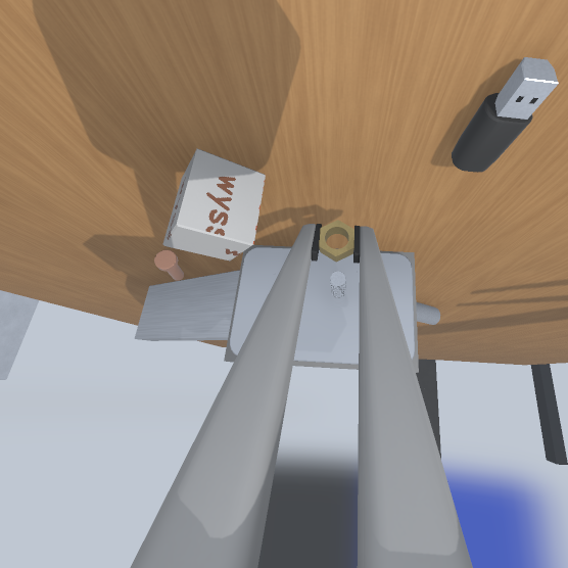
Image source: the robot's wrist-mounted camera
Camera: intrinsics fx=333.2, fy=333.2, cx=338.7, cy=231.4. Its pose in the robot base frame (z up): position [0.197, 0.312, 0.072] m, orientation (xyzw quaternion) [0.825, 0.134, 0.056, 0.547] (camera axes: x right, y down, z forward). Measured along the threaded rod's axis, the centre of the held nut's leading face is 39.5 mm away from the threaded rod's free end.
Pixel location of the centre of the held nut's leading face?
[337, 244]

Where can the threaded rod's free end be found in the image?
[337, 278]

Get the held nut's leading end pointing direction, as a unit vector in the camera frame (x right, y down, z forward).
[0.01, 0.40, 0.92]

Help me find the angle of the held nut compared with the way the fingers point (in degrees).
60

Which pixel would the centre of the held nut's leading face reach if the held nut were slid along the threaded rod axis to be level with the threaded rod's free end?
[338, 273]

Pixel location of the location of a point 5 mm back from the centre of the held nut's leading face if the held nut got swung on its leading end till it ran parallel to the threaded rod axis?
[337, 239]

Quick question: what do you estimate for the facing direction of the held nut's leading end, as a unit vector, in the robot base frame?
[0.29, -0.96, 0.00]

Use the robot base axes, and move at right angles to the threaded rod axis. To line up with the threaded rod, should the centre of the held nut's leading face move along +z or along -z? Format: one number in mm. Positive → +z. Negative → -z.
2.7

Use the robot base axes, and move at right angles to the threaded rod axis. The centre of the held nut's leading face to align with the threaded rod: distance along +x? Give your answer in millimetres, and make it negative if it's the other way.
-0.2

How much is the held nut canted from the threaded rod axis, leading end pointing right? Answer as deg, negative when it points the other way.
0

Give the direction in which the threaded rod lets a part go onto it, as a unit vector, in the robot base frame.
[0.29, -0.96, 0.00]

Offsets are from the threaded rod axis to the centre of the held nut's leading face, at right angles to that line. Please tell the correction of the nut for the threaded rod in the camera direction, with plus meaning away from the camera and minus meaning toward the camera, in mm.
-2.6 mm

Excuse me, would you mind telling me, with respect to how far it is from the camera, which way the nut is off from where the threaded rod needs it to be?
Too far from the camera

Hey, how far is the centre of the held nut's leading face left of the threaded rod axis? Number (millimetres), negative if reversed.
-0.5
